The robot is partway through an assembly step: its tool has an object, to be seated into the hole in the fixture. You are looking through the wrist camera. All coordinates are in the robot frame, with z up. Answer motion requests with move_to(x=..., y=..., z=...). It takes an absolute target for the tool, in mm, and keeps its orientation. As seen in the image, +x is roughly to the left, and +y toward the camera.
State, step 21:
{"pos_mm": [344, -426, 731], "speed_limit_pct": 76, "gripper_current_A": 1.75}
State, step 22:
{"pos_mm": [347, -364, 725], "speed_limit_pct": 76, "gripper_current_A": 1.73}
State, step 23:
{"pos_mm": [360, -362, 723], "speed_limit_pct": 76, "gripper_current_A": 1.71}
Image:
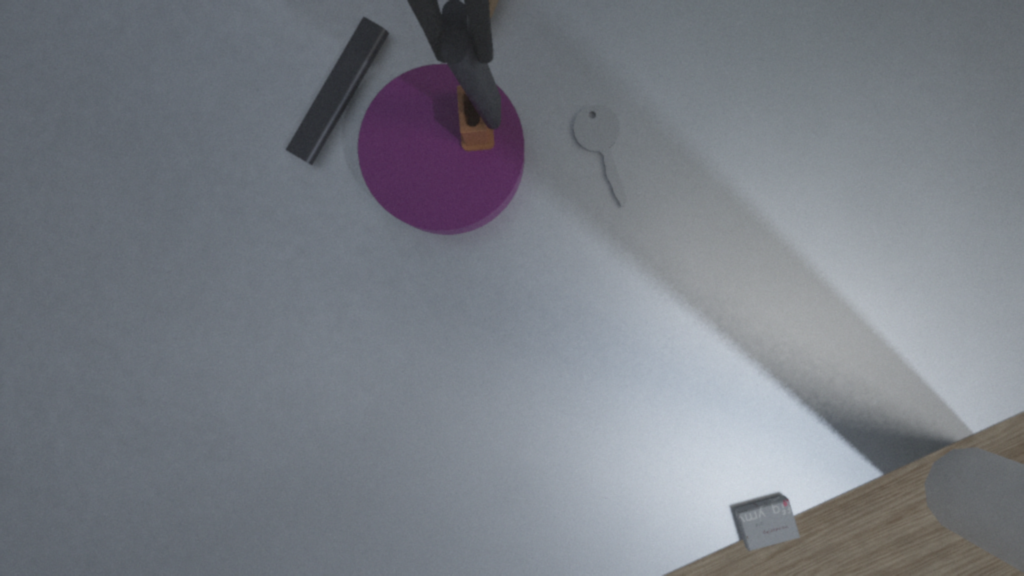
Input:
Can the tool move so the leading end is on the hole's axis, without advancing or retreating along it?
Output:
move_to(x=370, y=-367, z=723)
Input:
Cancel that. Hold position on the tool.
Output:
move_to(x=360, y=-362, z=723)
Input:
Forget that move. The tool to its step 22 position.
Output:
move_to(x=347, y=-364, z=725)
